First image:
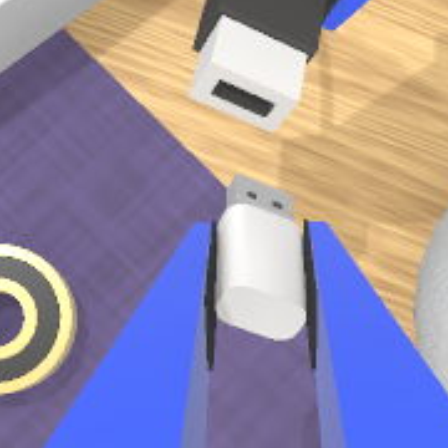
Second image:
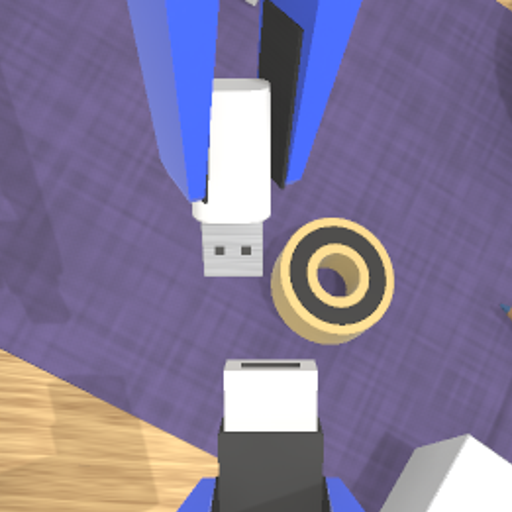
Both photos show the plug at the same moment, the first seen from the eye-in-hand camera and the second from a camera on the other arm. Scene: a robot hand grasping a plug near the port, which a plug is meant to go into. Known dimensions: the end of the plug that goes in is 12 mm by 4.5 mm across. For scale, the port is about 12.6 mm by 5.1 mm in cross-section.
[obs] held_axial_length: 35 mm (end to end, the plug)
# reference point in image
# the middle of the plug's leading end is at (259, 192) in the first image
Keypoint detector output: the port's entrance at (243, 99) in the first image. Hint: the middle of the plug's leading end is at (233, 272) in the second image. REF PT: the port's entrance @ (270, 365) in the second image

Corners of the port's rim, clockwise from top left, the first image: (219, 78), (276, 104), (265, 118), (209, 93)
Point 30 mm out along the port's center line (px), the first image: (216, 220)
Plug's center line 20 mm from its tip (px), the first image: (260, 256)
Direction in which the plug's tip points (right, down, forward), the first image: [-0.02, -0.62, 0.79]
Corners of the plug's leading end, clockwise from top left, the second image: (205, 267), (262, 267), (262, 276), (204, 277)
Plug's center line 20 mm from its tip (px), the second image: (230, 173)
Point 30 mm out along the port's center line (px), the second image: (270, 216)
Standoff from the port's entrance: 19.2 mm
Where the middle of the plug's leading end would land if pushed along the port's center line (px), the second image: (235, 364)
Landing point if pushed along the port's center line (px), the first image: (274, 117)

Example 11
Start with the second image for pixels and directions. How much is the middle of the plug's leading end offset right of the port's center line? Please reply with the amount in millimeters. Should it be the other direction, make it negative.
-7.6

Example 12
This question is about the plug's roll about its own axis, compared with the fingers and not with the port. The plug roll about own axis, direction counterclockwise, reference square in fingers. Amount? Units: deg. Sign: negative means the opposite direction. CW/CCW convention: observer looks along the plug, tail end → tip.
-26

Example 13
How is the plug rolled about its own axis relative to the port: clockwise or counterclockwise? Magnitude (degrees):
Counterclockwise, 1 degree

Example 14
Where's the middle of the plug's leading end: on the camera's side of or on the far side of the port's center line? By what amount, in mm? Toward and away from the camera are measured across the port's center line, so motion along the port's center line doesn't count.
Far side, 1.4 mm

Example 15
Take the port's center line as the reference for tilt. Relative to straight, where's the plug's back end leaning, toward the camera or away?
It's leaning toward the camera.

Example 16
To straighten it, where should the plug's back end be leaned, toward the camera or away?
It should be leaned away from the camera.
